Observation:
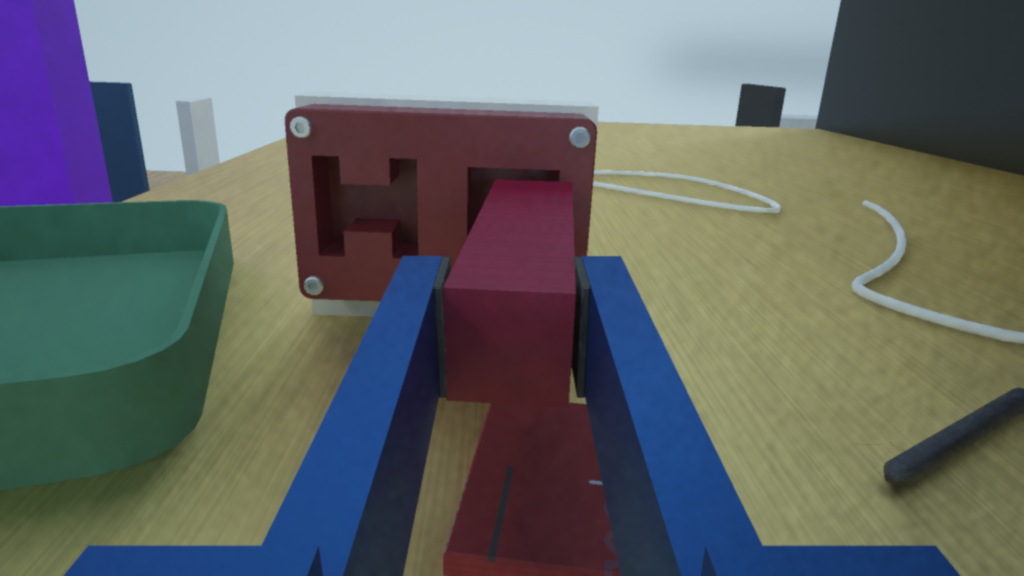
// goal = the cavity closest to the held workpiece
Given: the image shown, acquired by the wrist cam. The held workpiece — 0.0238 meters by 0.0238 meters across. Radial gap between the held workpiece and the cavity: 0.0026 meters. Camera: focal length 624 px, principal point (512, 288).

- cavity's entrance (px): (512, 213)
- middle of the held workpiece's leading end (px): (532, 217)
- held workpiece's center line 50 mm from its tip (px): (522, 274)
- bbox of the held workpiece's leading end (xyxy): [495, 179, 572, 254]
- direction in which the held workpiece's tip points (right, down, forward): [0.08, -0.38, 0.92]
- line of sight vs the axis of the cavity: 14°
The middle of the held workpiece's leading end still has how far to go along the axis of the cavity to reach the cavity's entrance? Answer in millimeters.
Unclear when looking along the axis: probably 0 to 15 mm. A side view would help.
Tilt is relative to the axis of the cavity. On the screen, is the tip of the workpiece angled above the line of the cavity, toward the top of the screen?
Yes
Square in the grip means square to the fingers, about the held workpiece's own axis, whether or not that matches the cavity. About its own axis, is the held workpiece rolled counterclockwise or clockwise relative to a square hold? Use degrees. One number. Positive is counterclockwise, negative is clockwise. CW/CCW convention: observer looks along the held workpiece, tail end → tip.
-1
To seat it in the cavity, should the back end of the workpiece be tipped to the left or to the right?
right
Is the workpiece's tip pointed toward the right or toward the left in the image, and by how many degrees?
Toward the right, 5°
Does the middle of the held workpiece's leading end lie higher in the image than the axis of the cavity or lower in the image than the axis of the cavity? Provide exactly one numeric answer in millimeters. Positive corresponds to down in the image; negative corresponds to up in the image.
+0.7
